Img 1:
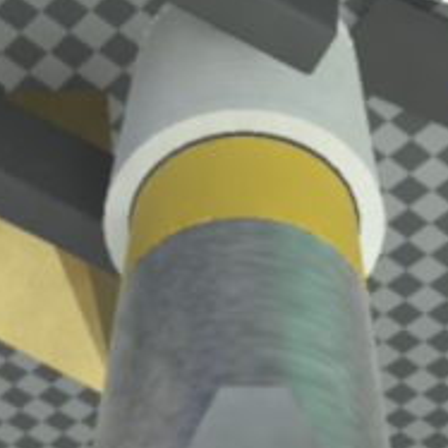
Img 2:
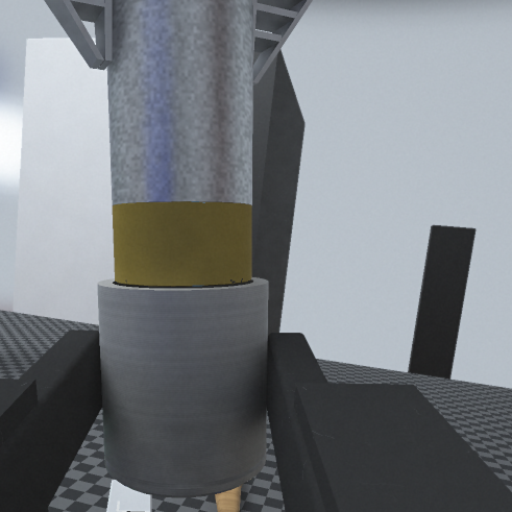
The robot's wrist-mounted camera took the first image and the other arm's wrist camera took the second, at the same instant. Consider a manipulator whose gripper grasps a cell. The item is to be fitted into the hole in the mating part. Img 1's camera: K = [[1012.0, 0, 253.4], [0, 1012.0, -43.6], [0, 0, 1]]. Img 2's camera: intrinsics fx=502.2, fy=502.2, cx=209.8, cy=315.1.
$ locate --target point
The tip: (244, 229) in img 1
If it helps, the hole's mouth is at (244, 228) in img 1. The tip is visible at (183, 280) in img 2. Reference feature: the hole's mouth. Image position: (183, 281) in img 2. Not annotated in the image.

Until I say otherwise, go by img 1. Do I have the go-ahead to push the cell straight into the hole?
Yes. It's lined up and straight, so guide it straight in.
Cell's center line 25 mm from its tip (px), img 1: (242, 361)
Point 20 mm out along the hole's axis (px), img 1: (243, 330)
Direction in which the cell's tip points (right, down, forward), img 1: [0.00, -0.41, 0.91]
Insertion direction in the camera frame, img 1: [0.00, -0.41, 0.91]
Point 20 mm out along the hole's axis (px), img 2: (182, 196)
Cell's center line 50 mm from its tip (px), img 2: (180, 61)
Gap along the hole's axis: 0.2 mm
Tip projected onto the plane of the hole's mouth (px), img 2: (183, 281)
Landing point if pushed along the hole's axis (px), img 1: (244, 228)
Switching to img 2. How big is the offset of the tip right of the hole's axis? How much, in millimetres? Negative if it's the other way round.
0.0
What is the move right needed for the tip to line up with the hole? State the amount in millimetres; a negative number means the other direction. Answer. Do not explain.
0.0
